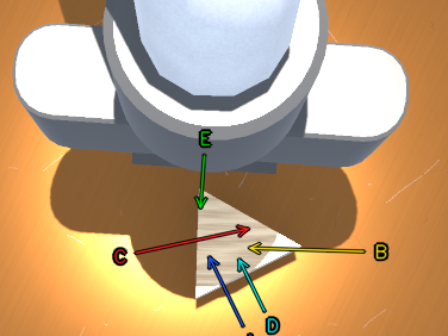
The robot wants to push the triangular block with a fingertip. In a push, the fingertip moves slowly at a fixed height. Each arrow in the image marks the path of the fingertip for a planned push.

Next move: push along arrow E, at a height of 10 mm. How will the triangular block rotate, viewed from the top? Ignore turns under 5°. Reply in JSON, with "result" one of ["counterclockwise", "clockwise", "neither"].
{"result": "counterclockwise"}

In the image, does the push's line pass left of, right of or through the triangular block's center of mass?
Left of it

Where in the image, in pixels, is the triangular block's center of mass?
[230, 246]

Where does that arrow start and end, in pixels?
From [204, 155] to [200, 207]
